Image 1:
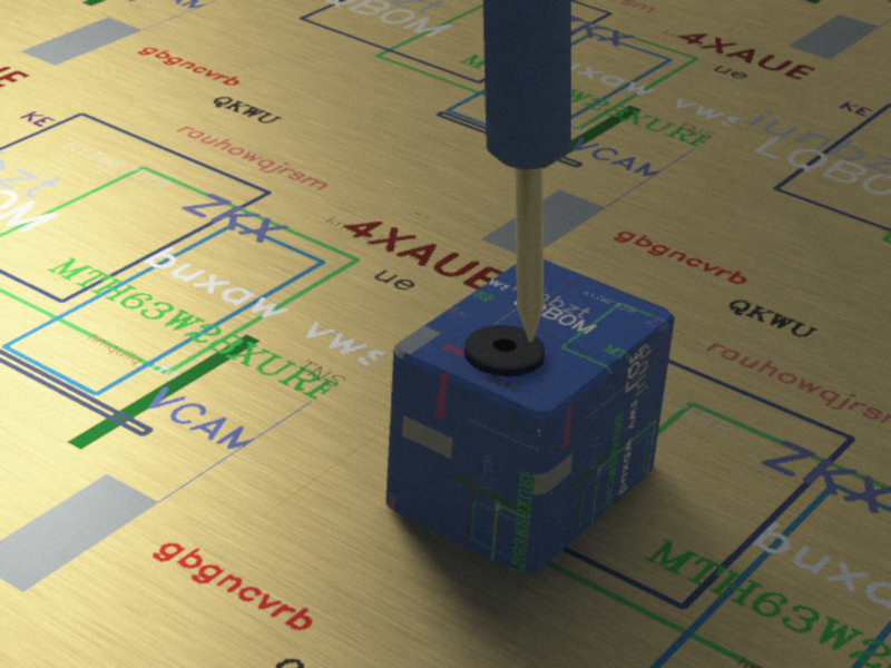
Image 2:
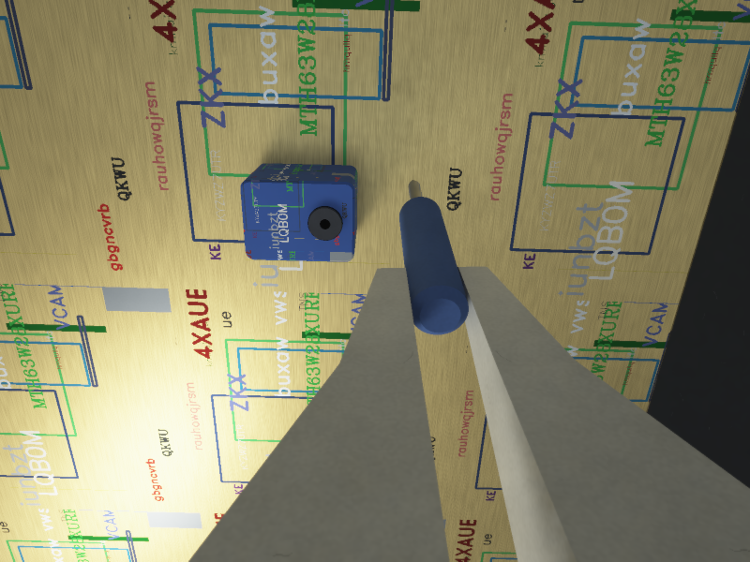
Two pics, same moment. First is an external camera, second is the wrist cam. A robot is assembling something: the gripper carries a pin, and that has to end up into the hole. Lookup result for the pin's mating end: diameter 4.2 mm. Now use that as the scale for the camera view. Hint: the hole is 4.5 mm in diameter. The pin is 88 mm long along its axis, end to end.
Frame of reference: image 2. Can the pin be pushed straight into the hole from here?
Not yet. Swing the pin's rear end 6° toward the top of the picture, pivoting on its tip. Shift the pin 34.9 mm to the left and 25.2 mm toward the bottom of the picture. Then push it straight in.
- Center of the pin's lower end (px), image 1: (530, 341)
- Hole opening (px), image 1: (504, 345)
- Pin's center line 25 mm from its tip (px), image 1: (529, 197)
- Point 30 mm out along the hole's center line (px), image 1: (517, 202)
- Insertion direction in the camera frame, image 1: [-0.06, 0.85, 0.53]
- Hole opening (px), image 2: (325, 224)
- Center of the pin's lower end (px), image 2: (412, 180)
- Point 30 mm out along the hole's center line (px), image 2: (317, 248)
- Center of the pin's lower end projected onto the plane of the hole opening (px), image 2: (408, 165)
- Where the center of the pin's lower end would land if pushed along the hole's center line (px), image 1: (516, 484)
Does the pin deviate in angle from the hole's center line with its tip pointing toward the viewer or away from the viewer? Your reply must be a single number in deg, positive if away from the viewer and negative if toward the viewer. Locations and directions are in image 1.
-3
